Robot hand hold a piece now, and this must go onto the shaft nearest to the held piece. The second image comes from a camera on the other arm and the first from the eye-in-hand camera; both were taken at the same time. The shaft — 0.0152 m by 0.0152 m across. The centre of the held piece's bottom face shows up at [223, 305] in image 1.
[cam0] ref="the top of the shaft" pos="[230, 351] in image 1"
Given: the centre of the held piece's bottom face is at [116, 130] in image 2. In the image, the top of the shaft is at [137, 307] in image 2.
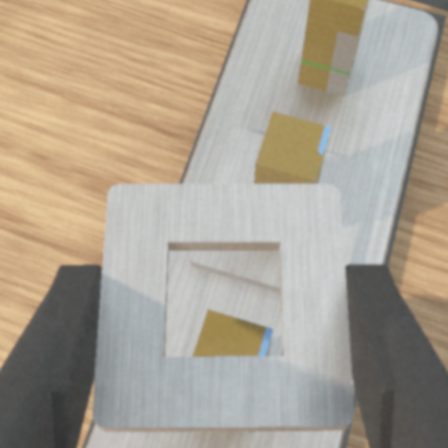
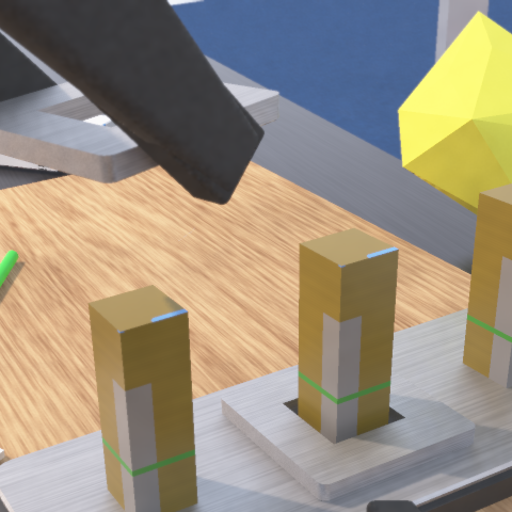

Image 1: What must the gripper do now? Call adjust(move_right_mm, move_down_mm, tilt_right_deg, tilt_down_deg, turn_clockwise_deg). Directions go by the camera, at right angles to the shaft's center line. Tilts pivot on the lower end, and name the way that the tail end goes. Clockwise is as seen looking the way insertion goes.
adjust(1.4, -0.5, 0, 0, 17)
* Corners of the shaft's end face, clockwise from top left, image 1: [207, 308], [273, 328], [253, 397], [186, 375]
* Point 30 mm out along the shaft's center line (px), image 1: [231, 313]
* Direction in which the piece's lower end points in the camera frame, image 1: [-0.02, 0.49, 0.87]
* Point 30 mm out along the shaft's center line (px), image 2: [126, 166]
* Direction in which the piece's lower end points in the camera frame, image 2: [0.09, 0.88, 0.46]
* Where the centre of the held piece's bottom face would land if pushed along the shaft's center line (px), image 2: [130, 306]
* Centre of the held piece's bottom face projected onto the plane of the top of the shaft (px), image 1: [223, 354]

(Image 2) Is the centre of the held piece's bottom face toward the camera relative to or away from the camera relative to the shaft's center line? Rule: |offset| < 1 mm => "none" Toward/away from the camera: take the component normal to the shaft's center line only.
none
